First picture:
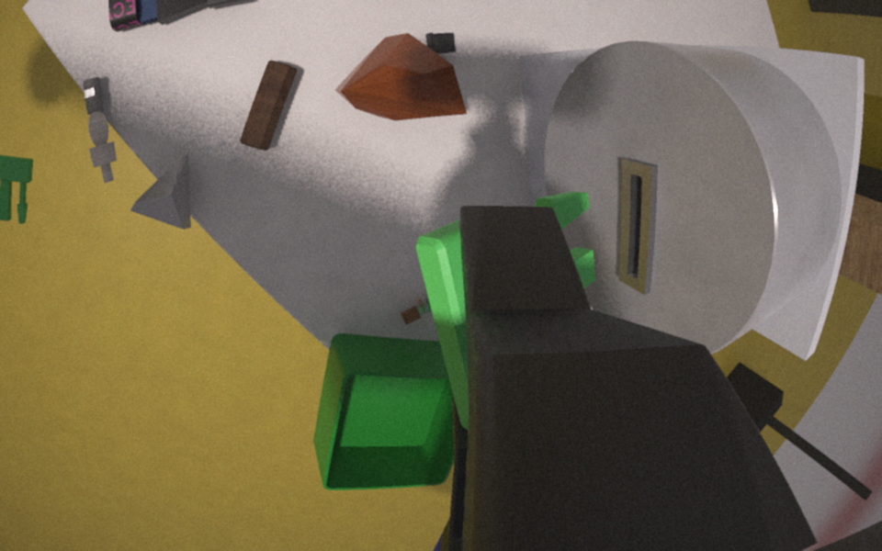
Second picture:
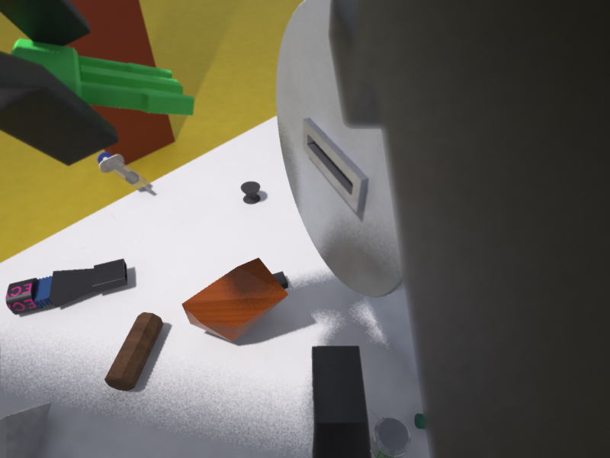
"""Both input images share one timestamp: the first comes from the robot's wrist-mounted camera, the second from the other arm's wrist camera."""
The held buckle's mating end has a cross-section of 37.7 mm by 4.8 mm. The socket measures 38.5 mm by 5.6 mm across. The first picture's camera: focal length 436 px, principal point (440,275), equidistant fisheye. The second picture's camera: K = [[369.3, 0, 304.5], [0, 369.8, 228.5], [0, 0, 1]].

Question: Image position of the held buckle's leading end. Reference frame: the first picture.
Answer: (586,262)

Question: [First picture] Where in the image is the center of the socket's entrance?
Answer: (634,228)

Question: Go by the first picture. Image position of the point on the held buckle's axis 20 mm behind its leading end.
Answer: (532,299)

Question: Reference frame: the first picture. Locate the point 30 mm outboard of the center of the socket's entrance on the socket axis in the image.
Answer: (568,248)

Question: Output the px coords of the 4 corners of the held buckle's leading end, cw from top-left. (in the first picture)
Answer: (570,191), (588,192), (599,327), (583,323)

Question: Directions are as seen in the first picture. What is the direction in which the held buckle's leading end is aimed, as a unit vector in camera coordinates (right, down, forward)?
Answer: [0.77, -0.39, 0.51]

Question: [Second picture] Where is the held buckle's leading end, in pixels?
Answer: (180,91)

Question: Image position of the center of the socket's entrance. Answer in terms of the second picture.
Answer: (327,162)

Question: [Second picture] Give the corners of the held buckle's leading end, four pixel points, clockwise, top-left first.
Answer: (169,69), (194,99), (192,116), (169,84)

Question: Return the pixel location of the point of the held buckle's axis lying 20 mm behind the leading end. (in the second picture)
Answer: (108,81)

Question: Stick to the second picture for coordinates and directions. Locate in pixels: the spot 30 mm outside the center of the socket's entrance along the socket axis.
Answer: (254,180)

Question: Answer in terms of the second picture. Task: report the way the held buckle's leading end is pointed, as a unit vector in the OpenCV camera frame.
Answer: [0.85, -0.05, 0.52]

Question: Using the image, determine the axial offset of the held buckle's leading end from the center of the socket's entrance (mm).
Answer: 47.8 mm

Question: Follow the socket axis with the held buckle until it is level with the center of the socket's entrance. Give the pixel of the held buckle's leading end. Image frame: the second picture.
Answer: (317,69)

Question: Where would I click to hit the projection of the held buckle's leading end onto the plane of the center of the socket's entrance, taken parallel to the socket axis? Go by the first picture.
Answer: (707,221)

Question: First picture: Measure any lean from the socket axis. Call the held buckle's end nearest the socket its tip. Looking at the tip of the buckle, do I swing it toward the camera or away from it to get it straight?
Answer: Toward

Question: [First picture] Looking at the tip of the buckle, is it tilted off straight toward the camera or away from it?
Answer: Away

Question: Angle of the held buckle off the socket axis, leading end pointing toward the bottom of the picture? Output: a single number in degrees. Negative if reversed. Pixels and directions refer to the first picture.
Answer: -10

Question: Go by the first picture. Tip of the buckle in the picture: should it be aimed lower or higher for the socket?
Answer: lower

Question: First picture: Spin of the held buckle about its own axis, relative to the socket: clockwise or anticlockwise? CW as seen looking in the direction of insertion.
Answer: Anticlockwise

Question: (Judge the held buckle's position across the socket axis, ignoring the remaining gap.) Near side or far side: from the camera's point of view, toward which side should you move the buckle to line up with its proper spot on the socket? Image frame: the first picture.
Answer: Far side

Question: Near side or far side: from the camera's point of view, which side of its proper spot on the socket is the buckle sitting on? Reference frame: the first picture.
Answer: Near side

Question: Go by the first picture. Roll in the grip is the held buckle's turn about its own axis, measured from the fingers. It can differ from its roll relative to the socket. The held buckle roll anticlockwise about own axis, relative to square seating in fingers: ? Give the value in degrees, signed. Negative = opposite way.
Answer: 27

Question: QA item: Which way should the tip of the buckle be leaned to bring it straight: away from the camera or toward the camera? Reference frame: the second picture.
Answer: The tip should be leaned 10° toward the camera.
